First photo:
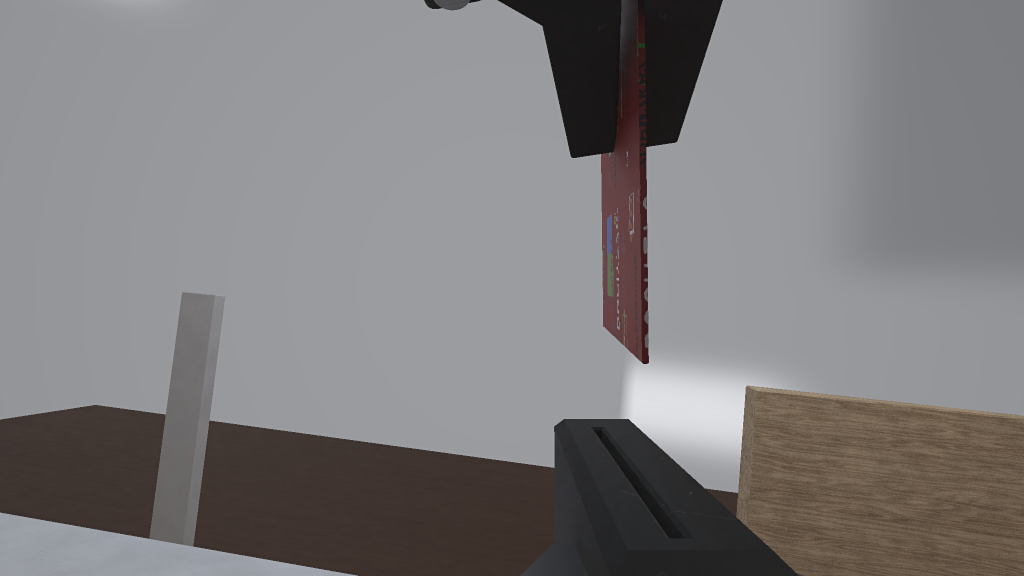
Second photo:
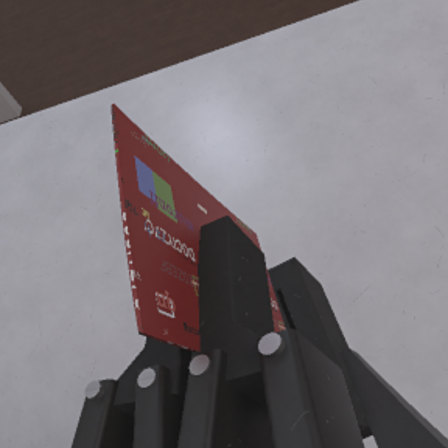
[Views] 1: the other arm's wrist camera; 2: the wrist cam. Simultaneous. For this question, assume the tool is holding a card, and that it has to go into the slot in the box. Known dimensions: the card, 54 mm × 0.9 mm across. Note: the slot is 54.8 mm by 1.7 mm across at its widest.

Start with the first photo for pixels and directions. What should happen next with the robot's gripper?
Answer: Tilt the card's rear end 4 degrees further from the camera, pivoting on its tip. Turn it 4 degrees anticlockwise, as seen from its rear end. Move the card 0.7 mm to the right and 15.1 mm nearer to the camera. Then push it straight in.

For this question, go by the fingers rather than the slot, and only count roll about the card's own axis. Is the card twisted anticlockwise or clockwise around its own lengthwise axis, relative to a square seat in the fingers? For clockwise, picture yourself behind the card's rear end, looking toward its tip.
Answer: Anticlockwise
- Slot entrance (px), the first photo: (625, 464)
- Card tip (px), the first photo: (619, 340)
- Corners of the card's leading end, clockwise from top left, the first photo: (603, 327), (607, 327), (647, 362), (640, 362)
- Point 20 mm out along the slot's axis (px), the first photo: (624, 333)
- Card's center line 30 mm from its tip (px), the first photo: (617, 175)
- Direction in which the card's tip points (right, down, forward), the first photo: [0.02, 1.00, 0.02]
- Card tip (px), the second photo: (276, 302)
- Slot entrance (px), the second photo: (302, 354)
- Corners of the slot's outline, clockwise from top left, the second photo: (276, 292), (280, 291), (332, 422), (327, 423)
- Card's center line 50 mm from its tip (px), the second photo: (205, 259)
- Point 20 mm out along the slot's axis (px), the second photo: (282, 343)
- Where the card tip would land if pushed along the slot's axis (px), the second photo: (294, 316)
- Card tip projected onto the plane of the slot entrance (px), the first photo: (620, 441)
